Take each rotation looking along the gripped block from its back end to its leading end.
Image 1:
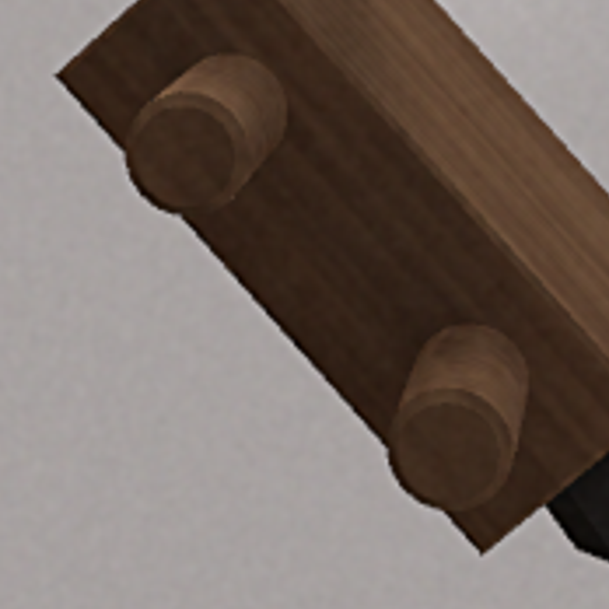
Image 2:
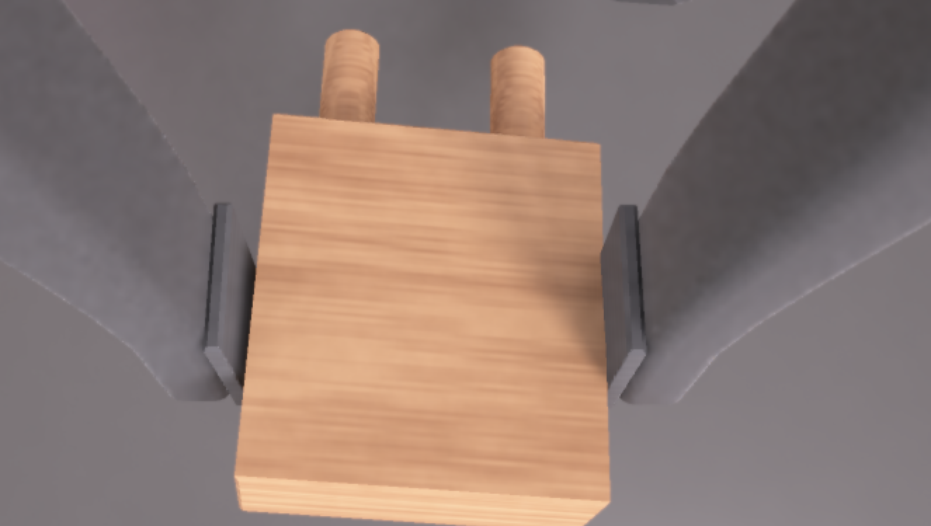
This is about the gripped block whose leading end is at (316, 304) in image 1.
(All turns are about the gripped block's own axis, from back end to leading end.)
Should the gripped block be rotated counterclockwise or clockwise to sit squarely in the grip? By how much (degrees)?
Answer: counterclockwise, 6°
